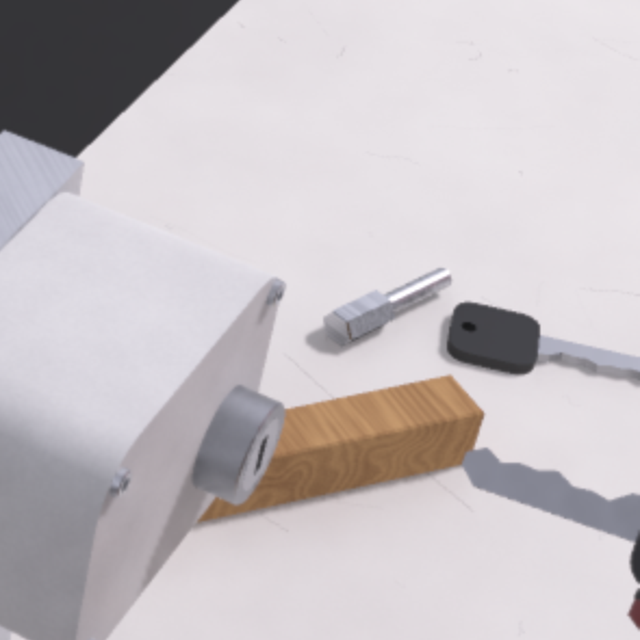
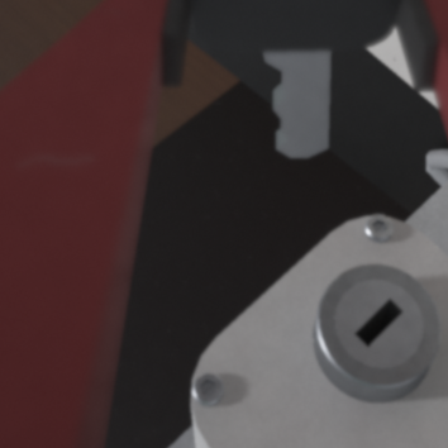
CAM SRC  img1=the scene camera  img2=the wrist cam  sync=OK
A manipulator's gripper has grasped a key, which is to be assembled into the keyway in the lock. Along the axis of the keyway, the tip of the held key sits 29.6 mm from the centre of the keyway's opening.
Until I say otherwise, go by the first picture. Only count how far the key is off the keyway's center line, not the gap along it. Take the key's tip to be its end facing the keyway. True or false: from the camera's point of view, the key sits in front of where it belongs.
False
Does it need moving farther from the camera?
No.
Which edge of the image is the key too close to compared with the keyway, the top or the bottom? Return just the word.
top
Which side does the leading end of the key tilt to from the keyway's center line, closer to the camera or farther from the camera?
Farther
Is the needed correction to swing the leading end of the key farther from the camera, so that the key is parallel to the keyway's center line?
No
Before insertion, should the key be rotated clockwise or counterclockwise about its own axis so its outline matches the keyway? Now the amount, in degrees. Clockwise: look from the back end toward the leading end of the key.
44° counterclockwise
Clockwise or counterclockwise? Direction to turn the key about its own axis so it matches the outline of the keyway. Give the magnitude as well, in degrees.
44° counterclockwise
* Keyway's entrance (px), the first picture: (260, 454)
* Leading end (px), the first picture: (465, 459)
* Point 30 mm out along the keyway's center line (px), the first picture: (424, 527)
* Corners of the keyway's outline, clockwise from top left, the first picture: (268, 432), (260, 467), (253, 476), (261, 442)
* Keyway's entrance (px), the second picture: (379, 322)
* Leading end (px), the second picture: (299, 149)
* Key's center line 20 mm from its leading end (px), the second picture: (297, 82)
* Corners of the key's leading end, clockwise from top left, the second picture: (290, 140), (307, 140), (308, 157), (290, 157)
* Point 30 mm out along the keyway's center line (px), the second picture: (406, 244)
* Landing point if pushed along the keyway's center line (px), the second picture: (289, 235)
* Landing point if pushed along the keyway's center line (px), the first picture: (307, 392)
